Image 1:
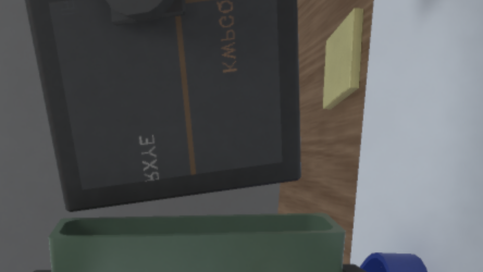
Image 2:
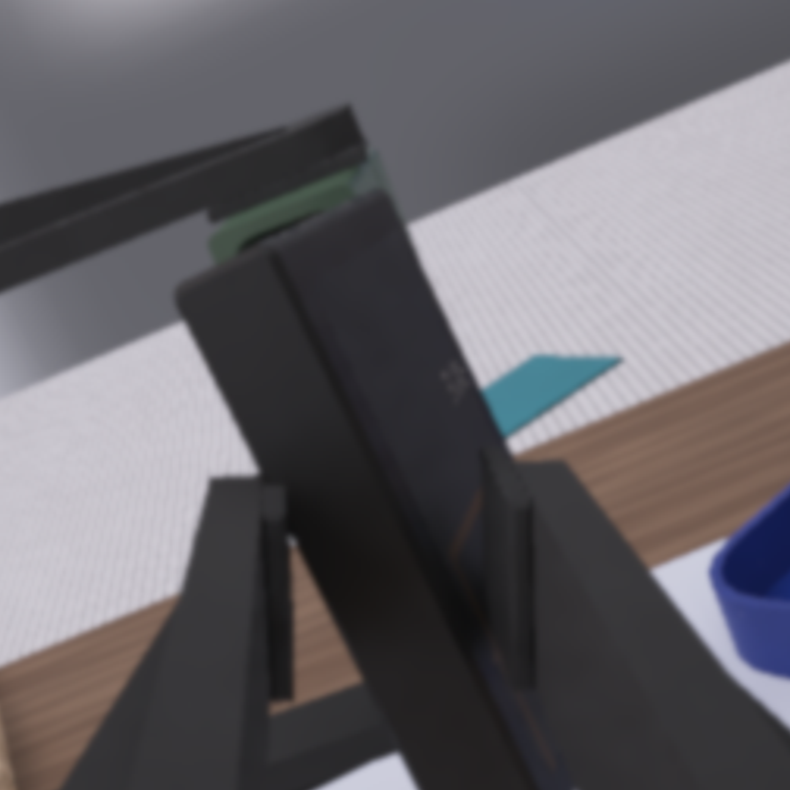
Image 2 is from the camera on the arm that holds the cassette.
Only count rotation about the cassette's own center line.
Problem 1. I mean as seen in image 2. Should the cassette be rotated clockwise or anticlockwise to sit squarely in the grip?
Clockwise
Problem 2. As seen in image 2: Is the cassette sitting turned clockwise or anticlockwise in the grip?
Anticlockwise
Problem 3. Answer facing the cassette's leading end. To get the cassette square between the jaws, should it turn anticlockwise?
Yes
